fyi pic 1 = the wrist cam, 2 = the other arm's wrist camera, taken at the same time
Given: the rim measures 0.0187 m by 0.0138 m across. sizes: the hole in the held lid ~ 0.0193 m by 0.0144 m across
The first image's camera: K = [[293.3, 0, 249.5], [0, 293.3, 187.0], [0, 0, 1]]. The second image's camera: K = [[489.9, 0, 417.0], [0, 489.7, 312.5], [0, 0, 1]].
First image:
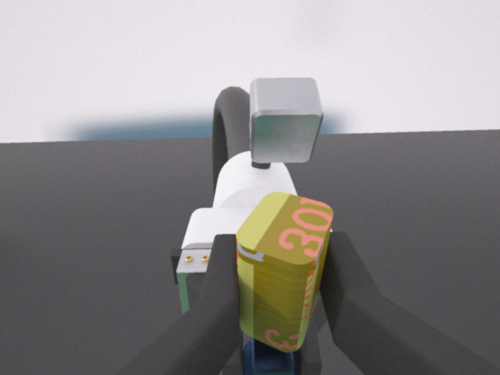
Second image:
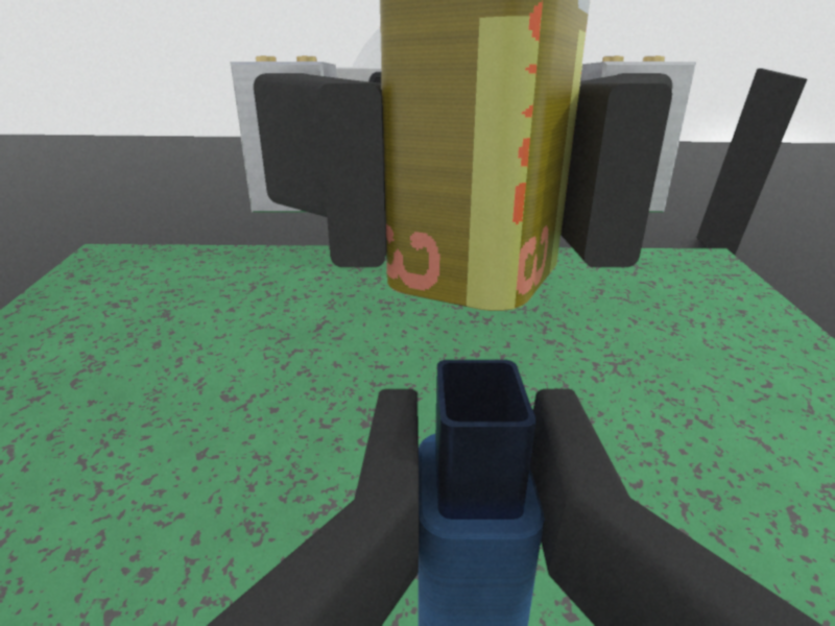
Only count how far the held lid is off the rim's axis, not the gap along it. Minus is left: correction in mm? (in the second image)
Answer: 1.9 mm
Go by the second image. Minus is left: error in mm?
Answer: -1.9 mm
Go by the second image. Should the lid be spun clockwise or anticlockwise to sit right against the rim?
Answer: anticlockwise
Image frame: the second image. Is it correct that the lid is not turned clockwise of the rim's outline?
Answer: No
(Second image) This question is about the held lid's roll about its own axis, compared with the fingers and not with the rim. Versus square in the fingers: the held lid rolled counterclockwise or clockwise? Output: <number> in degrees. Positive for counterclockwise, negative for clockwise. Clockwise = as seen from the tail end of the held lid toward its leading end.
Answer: -27.4
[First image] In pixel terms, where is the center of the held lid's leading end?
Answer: (279, 308)
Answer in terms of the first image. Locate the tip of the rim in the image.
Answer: (271, 343)
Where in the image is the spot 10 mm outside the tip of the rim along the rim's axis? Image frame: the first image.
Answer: (272, 326)
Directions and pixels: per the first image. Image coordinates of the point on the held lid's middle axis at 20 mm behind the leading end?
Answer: (283, 263)
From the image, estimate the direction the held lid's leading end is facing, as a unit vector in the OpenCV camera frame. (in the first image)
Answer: [0.00, 0.84, 0.55]
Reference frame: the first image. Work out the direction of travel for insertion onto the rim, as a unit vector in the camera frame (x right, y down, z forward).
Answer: [0.00, 0.84, 0.54]
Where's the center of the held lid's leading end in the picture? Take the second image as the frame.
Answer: (476, 272)
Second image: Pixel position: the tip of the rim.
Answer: (481, 389)
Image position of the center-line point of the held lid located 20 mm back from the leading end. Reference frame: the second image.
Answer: (484, 121)
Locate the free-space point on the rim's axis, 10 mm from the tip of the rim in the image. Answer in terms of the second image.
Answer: (485, 333)
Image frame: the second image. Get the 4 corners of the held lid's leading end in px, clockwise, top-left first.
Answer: (373, 289), (449, 241), (563, 258), (516, 318)
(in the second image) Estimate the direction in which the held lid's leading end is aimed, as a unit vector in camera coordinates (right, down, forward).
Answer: [0.00, 0.91, 0.42]
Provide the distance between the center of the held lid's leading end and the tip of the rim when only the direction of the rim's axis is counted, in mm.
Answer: 19.7
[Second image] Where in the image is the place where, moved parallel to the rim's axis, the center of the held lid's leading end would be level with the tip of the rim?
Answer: (469, 388)
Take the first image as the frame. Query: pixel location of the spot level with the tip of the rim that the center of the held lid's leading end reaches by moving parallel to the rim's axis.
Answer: (276, 344)
